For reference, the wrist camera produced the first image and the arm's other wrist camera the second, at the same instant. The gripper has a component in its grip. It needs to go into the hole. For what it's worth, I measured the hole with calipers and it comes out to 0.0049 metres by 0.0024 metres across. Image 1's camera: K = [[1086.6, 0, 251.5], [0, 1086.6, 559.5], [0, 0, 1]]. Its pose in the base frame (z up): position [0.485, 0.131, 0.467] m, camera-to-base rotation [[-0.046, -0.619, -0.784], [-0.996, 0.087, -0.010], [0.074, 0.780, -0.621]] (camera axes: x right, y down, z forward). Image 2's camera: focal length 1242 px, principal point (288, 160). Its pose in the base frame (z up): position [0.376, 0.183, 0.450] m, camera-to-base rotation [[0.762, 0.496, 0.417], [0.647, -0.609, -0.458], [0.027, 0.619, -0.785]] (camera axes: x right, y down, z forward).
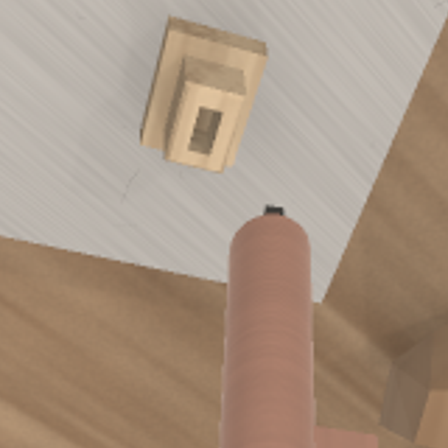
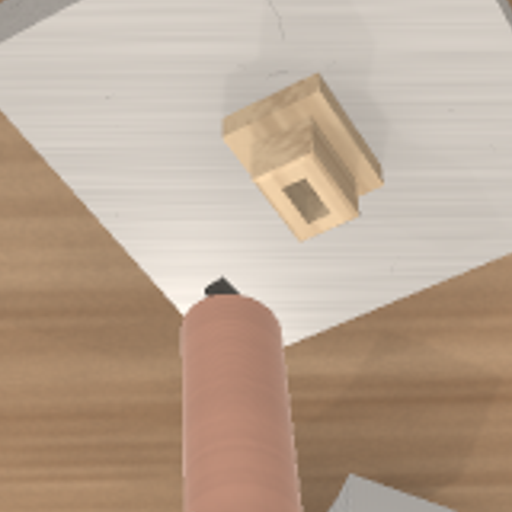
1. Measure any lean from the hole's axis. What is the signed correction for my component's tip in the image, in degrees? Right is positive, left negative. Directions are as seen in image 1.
-5°
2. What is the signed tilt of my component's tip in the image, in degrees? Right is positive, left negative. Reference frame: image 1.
5°
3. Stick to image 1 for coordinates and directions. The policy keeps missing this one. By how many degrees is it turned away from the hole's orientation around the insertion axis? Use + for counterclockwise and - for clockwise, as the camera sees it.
6°
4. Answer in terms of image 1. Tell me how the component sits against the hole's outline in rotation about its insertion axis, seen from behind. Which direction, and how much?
Counterclockwise, 6 degrees
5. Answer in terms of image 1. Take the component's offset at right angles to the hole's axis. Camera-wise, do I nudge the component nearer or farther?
nearer
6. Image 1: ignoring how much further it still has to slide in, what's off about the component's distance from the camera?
it's too far
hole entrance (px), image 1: (205, 131)
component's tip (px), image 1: (270, 224)
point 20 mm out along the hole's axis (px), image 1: (215, 251)
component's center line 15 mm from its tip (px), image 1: (268, 324)
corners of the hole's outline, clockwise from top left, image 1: (199, 106), (223, 112), (210, 155), (187, 150)
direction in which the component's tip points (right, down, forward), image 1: [0.02, -0.79, 0.61]
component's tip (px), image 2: (229, 296)
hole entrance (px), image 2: (306, 201)
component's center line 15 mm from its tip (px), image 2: (237, 427)
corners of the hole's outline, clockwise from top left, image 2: (281, 188), (305, 177), (331, 213), (308, 224)
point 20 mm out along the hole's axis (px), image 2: (316, 368)
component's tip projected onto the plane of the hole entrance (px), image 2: (230, 214)
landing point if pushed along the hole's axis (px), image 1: (261, 165)
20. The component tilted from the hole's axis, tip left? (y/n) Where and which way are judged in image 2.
yes
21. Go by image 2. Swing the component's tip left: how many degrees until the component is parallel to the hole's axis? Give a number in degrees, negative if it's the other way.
-3
